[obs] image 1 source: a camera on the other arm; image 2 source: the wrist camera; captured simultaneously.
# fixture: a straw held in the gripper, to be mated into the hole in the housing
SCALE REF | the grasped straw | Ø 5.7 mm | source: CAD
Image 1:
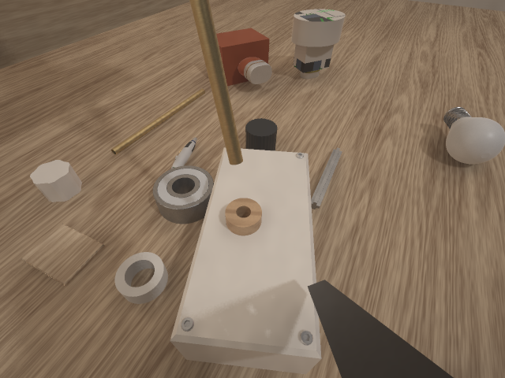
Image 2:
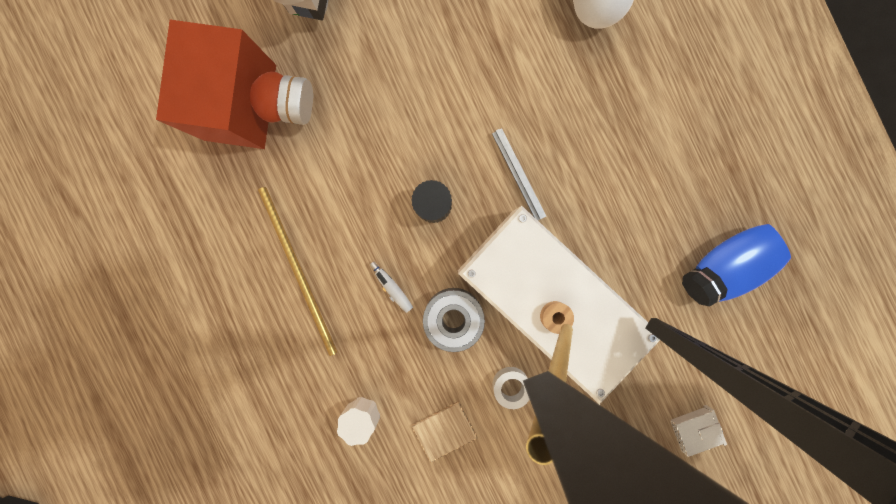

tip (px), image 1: (236,161)
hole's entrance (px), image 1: (243,211)
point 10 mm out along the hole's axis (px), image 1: (243,198)
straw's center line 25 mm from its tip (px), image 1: (222,98)
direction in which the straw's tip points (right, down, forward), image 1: [0.17, 0.84, 0.52]
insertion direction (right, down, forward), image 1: [-0.01, 0.68, 0.73]
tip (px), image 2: (566,329)
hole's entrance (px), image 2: (558,318)
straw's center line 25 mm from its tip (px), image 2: (564,340)
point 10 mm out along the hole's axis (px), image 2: (563,321)
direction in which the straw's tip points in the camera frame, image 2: [0.33, 0.01, 0.94]
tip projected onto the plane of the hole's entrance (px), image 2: (551,318)
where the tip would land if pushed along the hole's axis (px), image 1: (238,206)
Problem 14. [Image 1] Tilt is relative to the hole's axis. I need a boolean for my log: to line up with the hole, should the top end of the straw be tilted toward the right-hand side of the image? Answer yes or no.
yes
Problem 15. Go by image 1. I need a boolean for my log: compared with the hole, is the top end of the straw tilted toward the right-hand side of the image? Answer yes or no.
no
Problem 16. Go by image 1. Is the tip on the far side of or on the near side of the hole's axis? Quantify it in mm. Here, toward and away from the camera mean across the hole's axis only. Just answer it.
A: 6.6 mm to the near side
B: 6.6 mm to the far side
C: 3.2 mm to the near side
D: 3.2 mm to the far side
D
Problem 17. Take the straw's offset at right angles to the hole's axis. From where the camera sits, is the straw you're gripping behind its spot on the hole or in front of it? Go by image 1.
Behind
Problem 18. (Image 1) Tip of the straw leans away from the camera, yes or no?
No
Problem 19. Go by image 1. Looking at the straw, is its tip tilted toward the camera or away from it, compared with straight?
toward
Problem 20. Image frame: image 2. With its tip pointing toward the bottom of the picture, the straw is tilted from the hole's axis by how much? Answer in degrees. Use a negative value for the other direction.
0.8
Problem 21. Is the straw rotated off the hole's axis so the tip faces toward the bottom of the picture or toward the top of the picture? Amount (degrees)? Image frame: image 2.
0.8° down
